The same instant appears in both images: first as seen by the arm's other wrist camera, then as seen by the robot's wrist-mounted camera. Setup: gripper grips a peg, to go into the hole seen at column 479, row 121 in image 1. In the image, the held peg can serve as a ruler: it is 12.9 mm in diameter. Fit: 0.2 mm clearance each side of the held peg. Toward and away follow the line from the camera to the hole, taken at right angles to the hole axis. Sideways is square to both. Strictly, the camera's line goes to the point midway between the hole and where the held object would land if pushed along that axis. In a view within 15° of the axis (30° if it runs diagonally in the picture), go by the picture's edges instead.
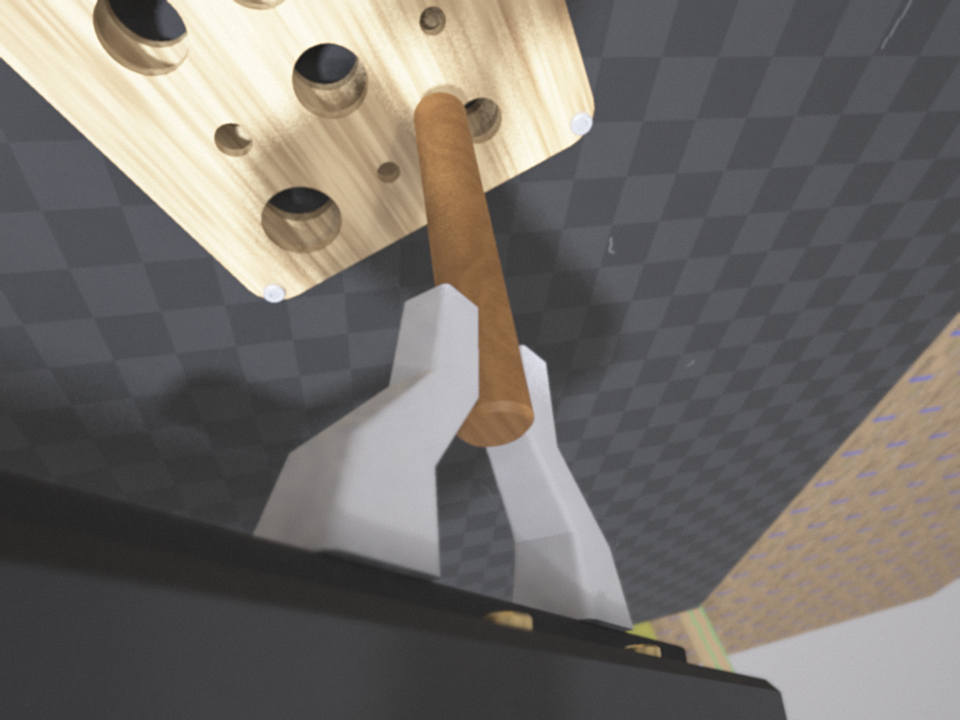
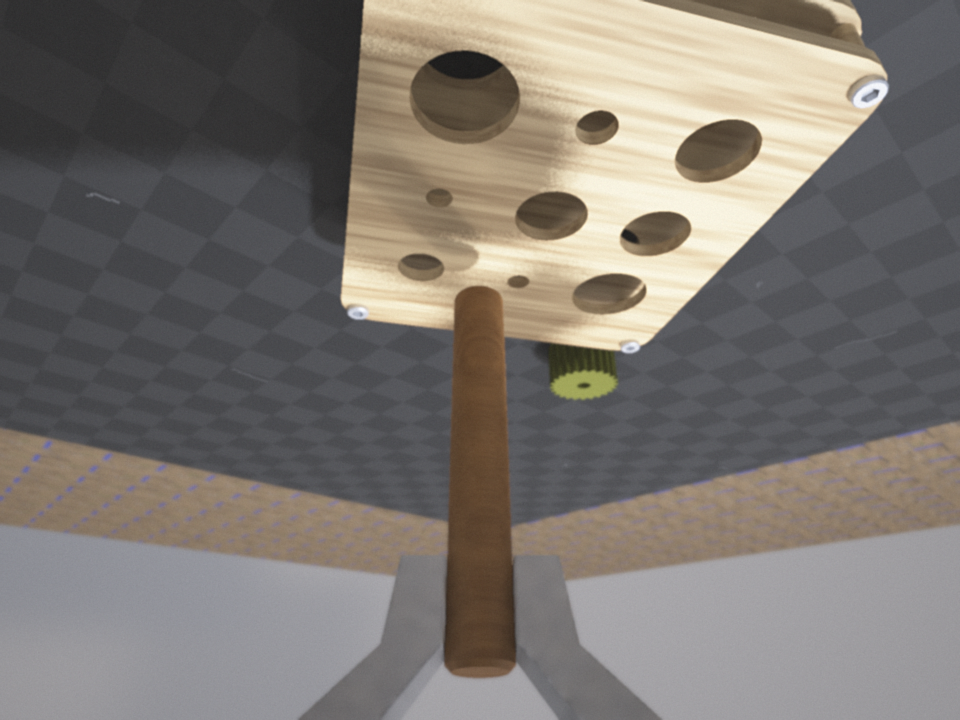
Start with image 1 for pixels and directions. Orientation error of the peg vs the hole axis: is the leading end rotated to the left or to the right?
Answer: right
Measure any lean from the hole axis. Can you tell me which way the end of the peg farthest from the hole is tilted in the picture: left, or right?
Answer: Left
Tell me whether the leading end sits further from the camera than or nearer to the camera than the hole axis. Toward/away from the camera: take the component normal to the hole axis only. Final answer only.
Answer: nearer
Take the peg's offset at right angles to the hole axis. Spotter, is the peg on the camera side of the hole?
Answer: Yes
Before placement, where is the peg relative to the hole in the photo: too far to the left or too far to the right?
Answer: It's too far to the left.
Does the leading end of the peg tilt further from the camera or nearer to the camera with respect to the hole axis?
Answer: nearer
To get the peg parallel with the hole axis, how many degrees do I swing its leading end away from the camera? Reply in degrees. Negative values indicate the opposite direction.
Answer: +2
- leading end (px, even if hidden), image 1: (439, 114)
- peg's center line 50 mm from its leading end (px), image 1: (464, 254)
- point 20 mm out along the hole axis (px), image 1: (499, 157)
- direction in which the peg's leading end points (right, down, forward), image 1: [-0.14, -0.79, 0.60]
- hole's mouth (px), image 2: (421, 267)
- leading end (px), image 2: (478, 299)
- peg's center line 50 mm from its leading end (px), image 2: (479, 468)
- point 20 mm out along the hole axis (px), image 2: (417, 327)
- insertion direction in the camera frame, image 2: [0.00, -0.88, 0.47]
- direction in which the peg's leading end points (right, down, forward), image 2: [0.00, -0.80, 0.60]
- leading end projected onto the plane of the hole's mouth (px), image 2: (478, 257)
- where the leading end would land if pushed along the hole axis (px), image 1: (427, 90)
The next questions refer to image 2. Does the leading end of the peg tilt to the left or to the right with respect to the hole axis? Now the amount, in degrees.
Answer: 0°
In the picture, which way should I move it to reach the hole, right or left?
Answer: left
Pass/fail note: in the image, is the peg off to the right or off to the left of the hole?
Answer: Off to the right
